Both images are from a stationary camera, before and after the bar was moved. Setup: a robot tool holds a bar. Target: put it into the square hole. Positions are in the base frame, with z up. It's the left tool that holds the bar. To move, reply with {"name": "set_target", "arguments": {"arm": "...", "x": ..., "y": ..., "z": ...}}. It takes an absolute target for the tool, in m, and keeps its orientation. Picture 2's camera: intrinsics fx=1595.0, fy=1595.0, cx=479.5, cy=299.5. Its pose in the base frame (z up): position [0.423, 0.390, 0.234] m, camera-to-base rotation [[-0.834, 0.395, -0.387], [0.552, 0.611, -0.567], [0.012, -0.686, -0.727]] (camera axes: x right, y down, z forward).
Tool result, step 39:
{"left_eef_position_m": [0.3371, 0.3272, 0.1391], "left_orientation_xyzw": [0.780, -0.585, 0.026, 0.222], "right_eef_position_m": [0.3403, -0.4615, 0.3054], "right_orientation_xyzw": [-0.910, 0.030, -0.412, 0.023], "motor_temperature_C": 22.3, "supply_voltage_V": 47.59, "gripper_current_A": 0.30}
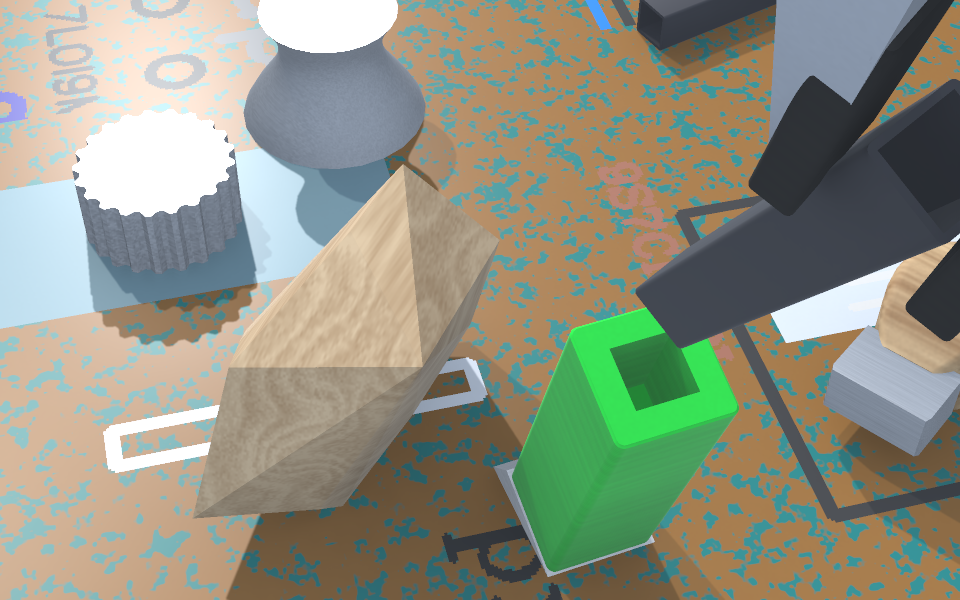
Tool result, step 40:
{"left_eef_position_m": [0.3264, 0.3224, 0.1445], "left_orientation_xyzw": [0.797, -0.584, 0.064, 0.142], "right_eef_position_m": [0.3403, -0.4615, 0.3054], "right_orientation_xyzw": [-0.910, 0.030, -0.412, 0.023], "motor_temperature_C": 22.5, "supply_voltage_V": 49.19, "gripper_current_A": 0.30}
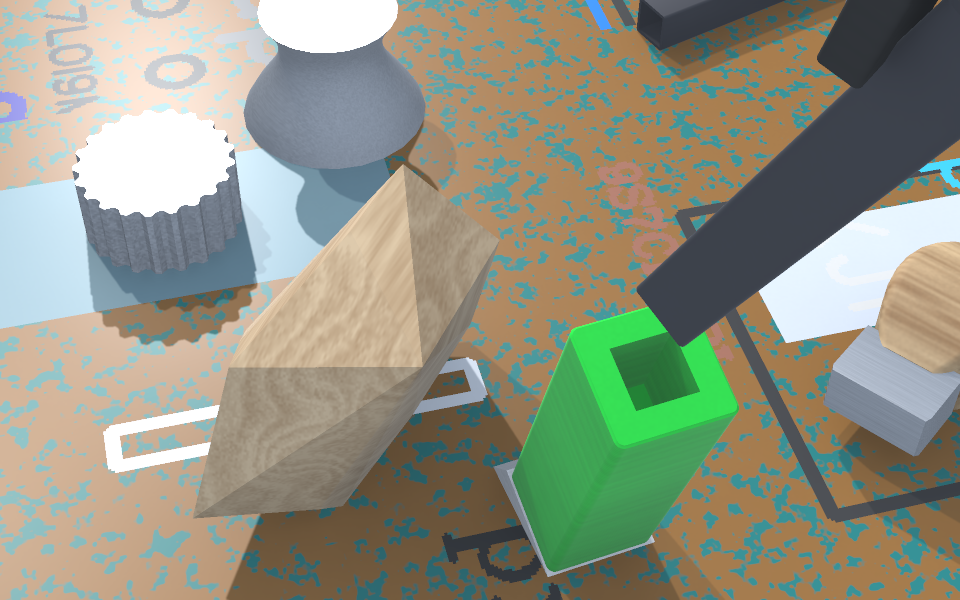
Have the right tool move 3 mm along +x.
{"name": "set_target", "arguments": {"arm": "right", "x": 0.3433, "y": -0.4615, "z": 0.3054}}
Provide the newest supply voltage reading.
49.19 V
